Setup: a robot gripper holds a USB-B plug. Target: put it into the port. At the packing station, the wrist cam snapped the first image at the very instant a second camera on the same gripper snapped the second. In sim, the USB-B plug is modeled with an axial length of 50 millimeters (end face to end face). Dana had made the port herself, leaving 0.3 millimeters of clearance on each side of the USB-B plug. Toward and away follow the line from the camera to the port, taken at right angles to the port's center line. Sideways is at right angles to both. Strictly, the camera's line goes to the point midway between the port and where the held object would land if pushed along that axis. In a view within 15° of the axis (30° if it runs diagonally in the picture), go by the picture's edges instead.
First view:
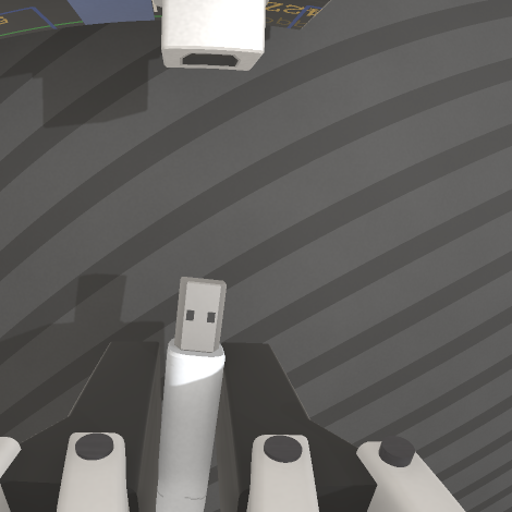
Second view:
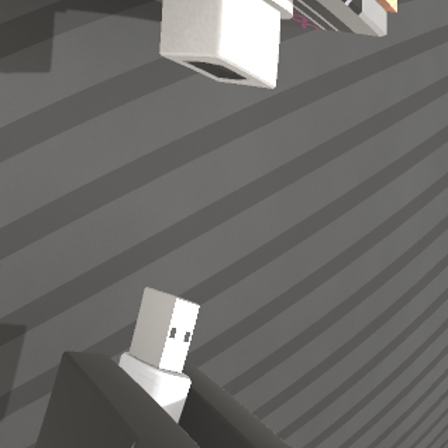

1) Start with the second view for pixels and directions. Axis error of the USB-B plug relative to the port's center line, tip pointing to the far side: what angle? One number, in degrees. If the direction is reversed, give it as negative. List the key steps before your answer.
Tip at x=174, y=296
10 mm back along its center line: x=160, y=353
If it were straight, that would be at x=158, y=350
The difference has a component of 2.9 px to the near side
At about 1.65 px/mm, that's 2.9 / 1.65 = 1.8 mm
Its tail end leans asin(1.8 / 10) = 10° that way, so its tip points to the far side
=> 10
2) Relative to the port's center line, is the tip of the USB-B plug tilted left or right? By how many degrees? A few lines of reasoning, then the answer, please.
Tip at x=174, y=296
10 mm back along its center line: x=160, y=353
If it were straight, that would be at x=158, y=350
The difference has a component of 2.7 px right
At about 5.62 px/mm, that's 2.7 / 5.62 = 0.5 mm
Its tail end leans asin(0.5 / 10) = 3° that way, so its tip points left
=> left, 3°
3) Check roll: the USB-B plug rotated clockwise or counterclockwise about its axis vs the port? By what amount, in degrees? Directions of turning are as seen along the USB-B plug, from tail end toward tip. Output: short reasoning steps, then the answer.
Across its tip, its midline runs from x=158, y=290 to x=190, y=301
Matched to the port, that would run from x=158, y=290 to x=189, y=301
So it's rolled about 2° counterclockwise
=> counterclockwise, 2°
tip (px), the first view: x=203, y=280
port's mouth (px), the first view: x=210, y=59
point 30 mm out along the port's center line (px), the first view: x=205, y=234
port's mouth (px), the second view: x=217, y=70
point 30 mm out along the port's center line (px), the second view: x=187, y=249
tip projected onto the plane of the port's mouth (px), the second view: x=217, y=70
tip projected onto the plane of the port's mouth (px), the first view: x=209, y=59
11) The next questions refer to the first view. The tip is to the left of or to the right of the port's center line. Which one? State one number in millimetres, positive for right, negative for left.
-0.1
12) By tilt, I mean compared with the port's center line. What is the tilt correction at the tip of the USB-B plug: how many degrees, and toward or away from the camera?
9° toward the camera
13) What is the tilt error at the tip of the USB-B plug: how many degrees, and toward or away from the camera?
9° away from the camera
